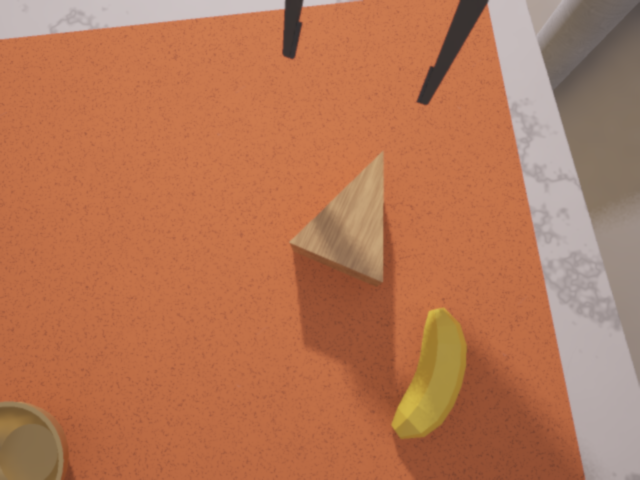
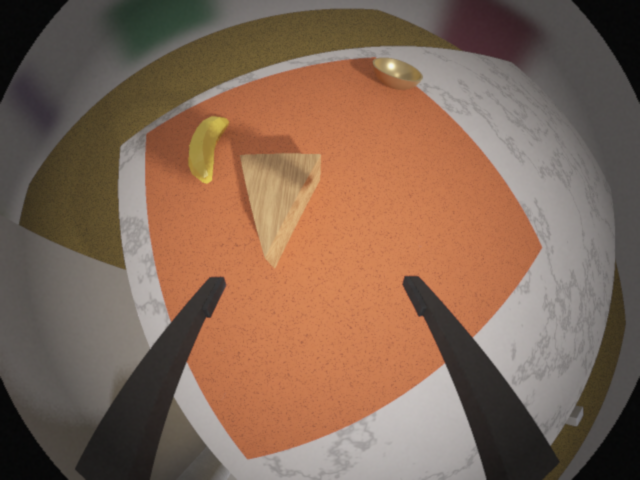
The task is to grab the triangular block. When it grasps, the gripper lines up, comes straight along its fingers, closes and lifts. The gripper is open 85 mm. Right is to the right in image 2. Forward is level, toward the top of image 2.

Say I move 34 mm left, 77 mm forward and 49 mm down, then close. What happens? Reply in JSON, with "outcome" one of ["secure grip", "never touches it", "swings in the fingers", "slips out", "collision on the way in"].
{"outcome": "secure grip"}

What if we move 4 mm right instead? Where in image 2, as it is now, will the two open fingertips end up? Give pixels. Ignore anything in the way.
[233, 281] and [410, 279]

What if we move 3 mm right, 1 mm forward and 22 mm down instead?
[245, 284] and [392, 283]

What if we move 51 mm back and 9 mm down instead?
[231, 379] and [397, 378]

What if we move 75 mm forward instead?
[245, 154] and [384, 154]

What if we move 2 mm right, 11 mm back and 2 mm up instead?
[226, 303] and [408, 301]

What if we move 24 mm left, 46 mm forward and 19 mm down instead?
[212, 212] and [345, 210]

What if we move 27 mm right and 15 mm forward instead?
[280, 251] and [443, 249]
